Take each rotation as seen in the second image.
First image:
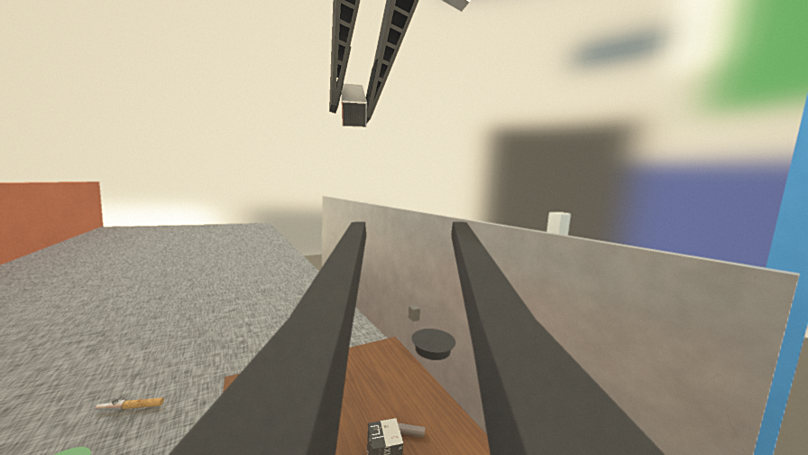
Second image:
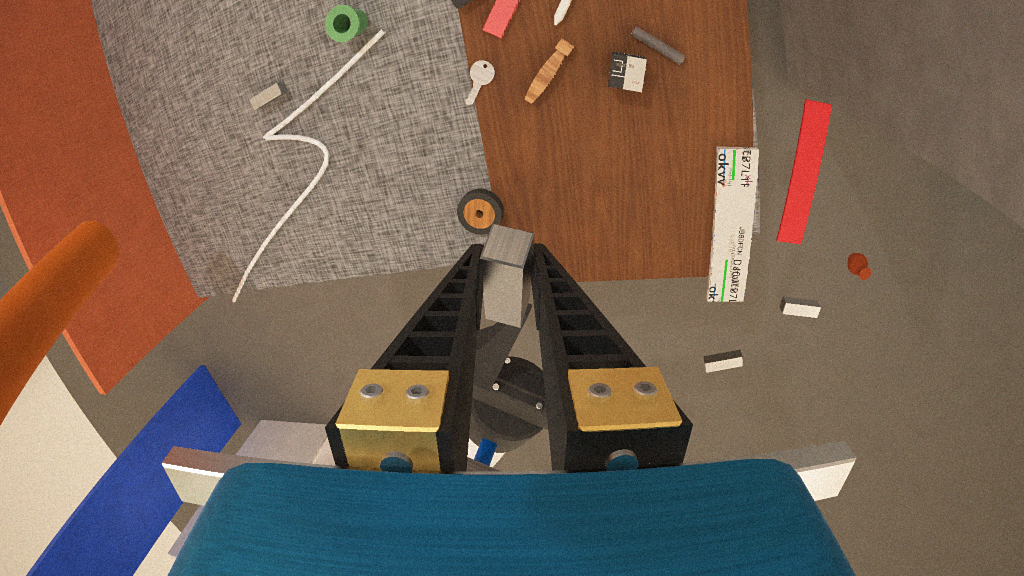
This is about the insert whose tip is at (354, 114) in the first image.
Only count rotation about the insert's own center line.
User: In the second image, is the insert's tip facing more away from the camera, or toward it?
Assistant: Away
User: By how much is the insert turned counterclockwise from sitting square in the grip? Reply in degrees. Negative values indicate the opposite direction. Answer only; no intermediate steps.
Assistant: -17
